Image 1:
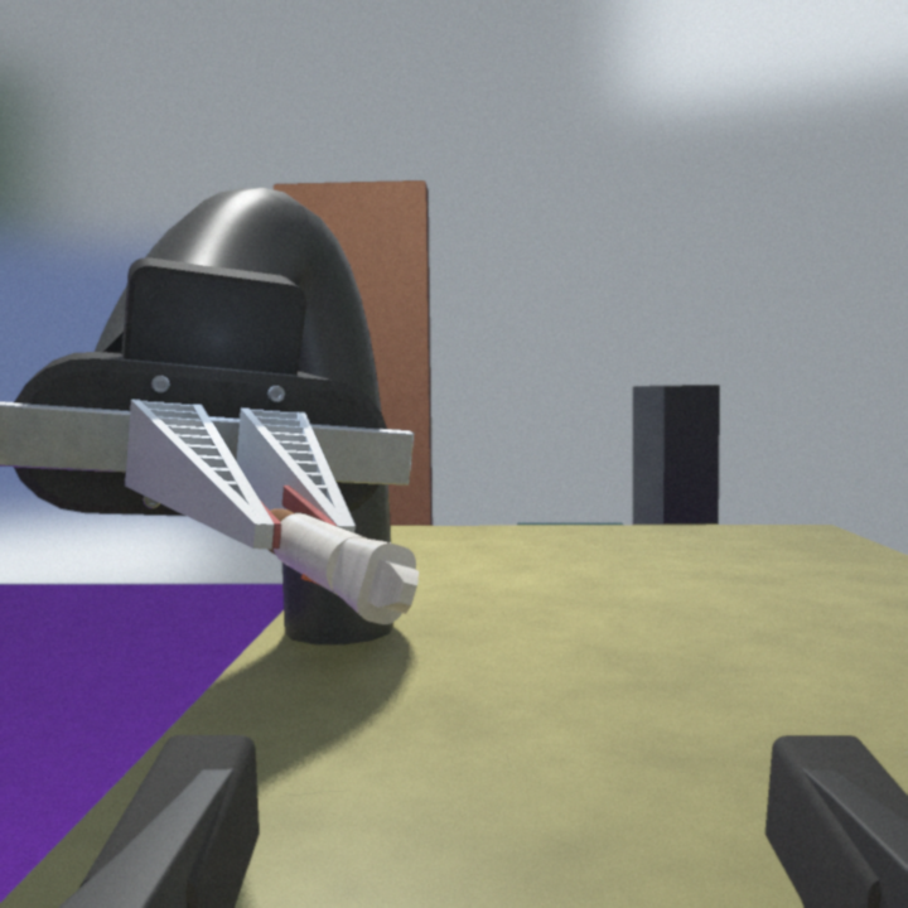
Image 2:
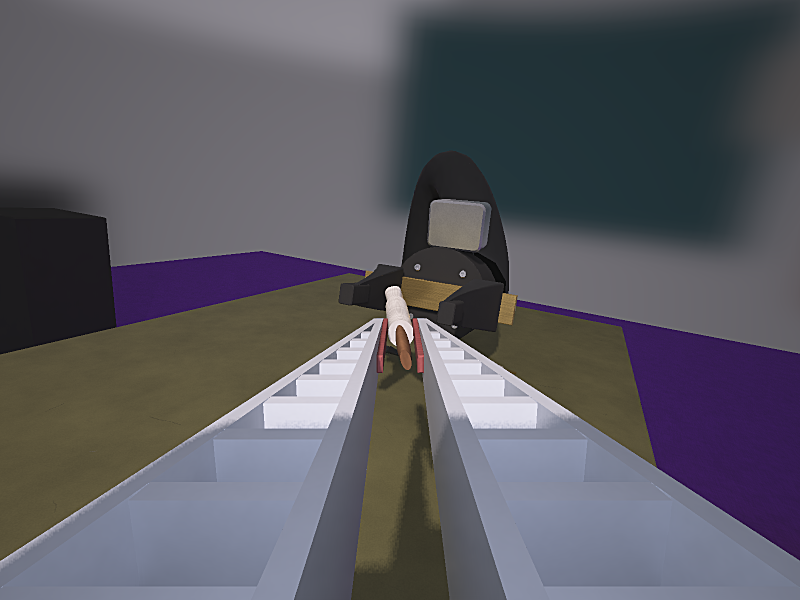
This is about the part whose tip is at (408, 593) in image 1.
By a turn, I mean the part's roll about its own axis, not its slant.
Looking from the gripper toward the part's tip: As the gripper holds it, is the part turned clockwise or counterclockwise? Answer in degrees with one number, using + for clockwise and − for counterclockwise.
-14

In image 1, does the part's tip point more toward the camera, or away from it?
Toward

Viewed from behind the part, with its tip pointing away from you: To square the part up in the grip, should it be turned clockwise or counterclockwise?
Clockwise

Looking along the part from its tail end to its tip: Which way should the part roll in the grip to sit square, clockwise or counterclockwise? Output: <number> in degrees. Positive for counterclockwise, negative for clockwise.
-14
